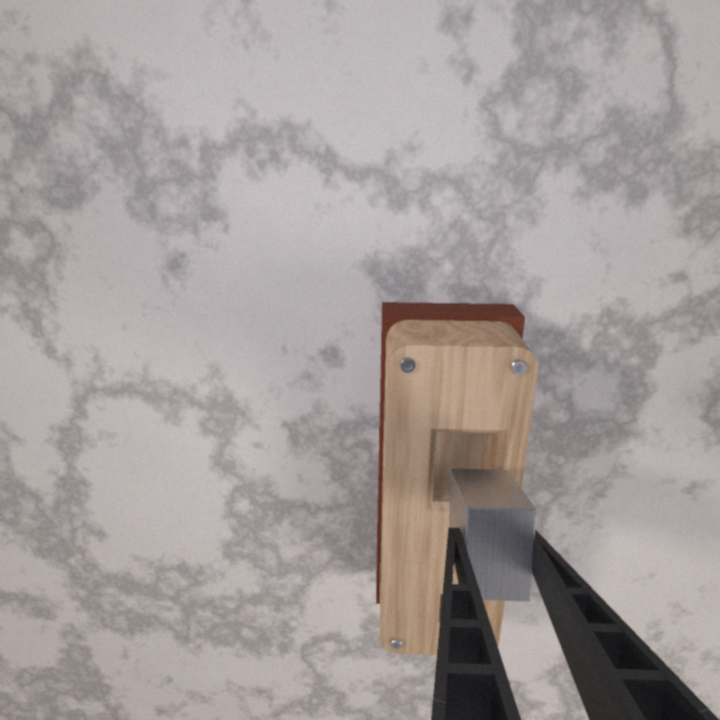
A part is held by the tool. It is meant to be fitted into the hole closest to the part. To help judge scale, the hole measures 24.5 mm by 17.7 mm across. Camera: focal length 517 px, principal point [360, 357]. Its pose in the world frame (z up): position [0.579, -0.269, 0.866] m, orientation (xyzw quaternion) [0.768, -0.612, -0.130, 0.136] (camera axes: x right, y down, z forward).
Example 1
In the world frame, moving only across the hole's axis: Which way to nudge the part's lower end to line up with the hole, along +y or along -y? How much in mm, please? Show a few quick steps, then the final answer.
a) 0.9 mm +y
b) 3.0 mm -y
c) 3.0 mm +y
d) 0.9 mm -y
Move right ≈ -0.6 mm, along [0.49, -0.87, 0.00]
Move to the far side ≈ -5.0 mm, along [-0.87, -0.49, 0.00]
y: -0.6 × -0.87 + -5.0 × -0.49 = 3.0 mm
Answer: c
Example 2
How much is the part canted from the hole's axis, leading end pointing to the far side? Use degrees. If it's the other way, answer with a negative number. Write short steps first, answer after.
If it were straight, the part would be seen about 39° from end-on
It's seen about 25° from end-on
Its rear end leans 39 - 25 = 14° to the near side, so its leading end points to the far side
Answer: 14
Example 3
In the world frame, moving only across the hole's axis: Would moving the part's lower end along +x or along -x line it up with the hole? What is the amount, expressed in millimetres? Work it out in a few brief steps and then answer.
Move right ≈ -0.6 mm, along [0.49, -0.87, 0.00]
Move to the far side ≈ -5.0 mm, along [-0.87, -0.49, 0.00]
x: -0.6 × 0.49 + -5.0 × -0.87 = 4.1 mm
Answer: 4.1 mm +x
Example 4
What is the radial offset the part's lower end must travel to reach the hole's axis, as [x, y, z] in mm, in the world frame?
[4.0, 3.0, 0.0]
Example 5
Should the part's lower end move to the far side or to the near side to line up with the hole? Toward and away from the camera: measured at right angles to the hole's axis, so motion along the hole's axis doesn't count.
Near side
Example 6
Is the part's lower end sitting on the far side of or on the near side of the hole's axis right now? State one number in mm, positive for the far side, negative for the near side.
5.0
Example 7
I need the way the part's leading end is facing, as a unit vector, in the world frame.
[-0.25, -0.06, -0.97]
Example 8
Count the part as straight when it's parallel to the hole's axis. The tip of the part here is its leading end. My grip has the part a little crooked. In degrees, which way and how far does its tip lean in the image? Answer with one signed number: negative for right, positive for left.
4°
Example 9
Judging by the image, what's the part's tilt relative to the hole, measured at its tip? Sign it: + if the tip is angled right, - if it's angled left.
-4°
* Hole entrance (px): [465, 472]
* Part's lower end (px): [477, 507]
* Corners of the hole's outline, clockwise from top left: [437, 435], [500, 436], [491, 507], [432, 505]
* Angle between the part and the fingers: 8 degrees
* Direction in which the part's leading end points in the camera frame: [0.04, -0.12, 0.99]
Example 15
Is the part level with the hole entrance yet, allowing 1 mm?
No
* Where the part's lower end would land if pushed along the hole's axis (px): [471, 485]
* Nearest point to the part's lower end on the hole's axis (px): [471, 493]
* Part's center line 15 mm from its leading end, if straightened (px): [487, 545]
